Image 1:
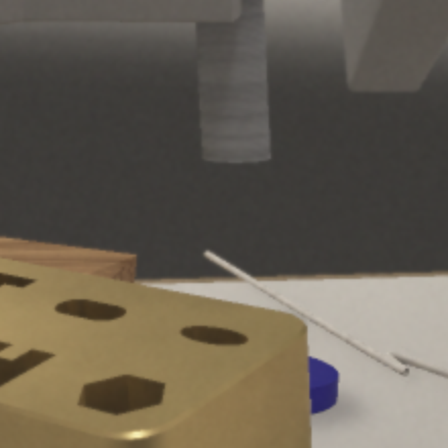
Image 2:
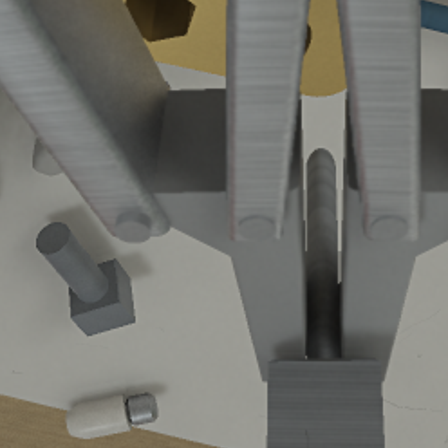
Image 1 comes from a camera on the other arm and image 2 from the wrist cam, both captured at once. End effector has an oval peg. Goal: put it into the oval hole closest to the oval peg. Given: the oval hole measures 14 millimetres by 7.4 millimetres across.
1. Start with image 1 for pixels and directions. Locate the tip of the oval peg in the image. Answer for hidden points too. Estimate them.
(236, 158)
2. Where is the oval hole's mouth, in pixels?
(213, 335)
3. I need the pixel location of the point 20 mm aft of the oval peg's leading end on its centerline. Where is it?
(230, 48)
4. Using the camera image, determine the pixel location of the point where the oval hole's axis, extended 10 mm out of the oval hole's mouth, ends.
(210, 284)
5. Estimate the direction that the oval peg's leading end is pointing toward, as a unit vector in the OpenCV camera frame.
[0.08, 0.96, 0.27]
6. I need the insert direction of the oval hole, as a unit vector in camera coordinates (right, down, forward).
[0.08, 0.96, 0.27]
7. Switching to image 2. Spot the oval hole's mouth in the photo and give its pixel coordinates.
(291, 44)
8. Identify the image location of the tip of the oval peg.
(320, 170)
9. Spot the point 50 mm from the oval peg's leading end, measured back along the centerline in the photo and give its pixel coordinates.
(324, 405)
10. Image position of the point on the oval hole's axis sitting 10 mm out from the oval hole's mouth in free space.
(290, 75)
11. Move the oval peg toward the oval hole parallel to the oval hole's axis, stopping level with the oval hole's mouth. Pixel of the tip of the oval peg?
(319, 60)
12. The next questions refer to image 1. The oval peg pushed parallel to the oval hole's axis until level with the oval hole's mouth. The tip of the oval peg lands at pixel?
(244, 324)
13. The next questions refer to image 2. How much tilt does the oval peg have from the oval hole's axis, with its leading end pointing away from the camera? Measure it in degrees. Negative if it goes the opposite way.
0
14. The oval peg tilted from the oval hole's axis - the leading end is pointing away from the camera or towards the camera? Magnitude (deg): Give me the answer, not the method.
0 deg
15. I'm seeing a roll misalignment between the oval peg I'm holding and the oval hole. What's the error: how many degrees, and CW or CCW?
20° CCW
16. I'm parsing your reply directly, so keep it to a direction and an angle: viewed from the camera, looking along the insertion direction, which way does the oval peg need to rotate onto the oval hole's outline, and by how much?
clockwise 20°
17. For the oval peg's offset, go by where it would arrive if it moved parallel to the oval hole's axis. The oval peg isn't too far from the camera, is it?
Yes, it is.
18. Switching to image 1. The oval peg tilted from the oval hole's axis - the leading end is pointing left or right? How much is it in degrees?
0 deg
